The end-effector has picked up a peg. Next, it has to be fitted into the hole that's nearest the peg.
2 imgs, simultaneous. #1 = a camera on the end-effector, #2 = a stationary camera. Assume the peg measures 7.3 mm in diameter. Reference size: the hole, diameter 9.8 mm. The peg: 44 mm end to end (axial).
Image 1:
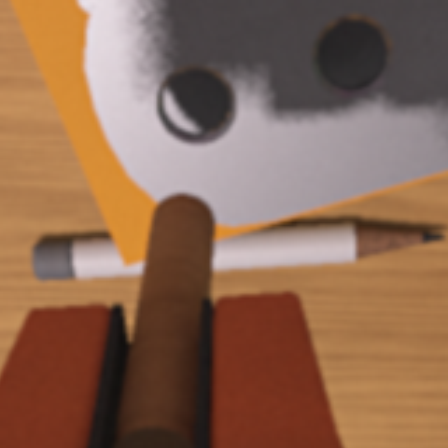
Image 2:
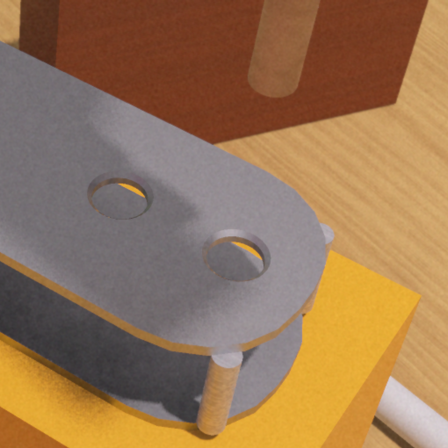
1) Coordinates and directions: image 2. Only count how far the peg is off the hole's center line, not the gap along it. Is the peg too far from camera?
No
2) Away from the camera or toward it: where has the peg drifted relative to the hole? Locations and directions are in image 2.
Toward it
